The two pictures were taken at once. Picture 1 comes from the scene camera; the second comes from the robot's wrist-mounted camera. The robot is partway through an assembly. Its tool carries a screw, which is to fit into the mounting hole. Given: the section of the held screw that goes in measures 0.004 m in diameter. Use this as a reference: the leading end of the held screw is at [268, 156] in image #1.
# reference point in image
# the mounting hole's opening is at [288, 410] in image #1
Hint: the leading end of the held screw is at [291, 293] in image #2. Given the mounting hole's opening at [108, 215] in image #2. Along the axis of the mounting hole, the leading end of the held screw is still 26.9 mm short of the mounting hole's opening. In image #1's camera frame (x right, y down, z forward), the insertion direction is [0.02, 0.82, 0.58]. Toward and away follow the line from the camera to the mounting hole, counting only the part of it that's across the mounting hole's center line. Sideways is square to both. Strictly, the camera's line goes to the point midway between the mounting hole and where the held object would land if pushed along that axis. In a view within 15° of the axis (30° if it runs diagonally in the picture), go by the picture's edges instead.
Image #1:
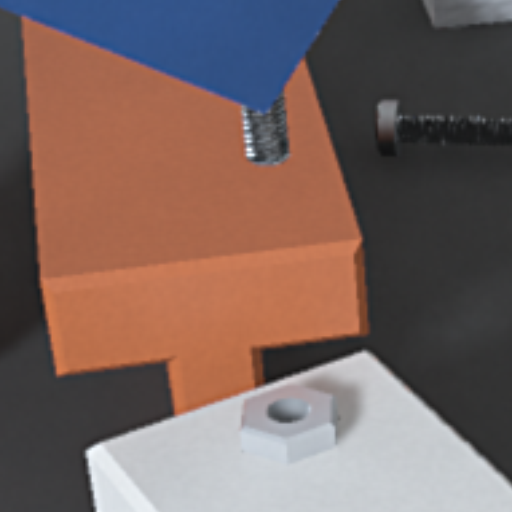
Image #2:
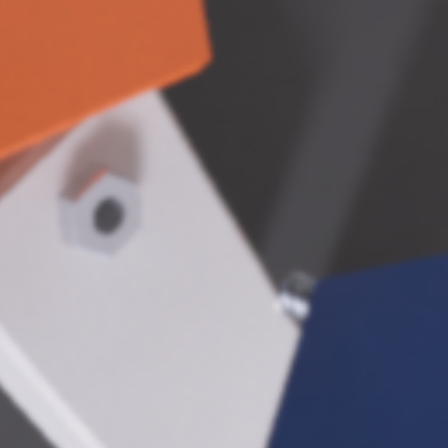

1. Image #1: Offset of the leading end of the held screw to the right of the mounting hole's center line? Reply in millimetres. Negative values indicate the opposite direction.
+1
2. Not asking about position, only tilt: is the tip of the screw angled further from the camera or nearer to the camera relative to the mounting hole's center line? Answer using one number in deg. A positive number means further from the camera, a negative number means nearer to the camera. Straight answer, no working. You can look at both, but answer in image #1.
+1
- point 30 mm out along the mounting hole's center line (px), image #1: [259, 125]
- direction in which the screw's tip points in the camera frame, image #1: [0.01, 0.81, 0.58]
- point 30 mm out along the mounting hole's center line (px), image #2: [312, 308]
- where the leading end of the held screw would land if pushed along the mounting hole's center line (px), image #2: [112, 213]
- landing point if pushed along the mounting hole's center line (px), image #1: [293, 409]
